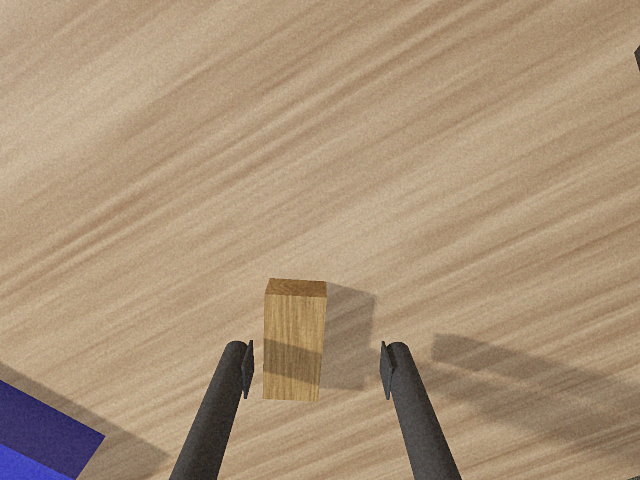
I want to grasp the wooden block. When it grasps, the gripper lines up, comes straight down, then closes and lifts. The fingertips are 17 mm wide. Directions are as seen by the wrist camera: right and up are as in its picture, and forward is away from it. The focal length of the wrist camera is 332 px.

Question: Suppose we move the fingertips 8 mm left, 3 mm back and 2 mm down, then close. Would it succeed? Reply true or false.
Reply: false

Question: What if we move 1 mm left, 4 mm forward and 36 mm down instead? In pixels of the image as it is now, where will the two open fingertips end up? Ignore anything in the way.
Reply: (254, 426) and (377, 427)

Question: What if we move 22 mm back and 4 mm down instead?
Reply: (242, 383) and (390, 384)

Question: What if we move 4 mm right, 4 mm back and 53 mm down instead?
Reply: (260, 473) and (390, 474)

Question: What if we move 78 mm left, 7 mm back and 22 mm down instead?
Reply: (75, 409) and (207, 410)

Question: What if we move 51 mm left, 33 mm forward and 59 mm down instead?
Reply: (175, 439) and (279, 440)
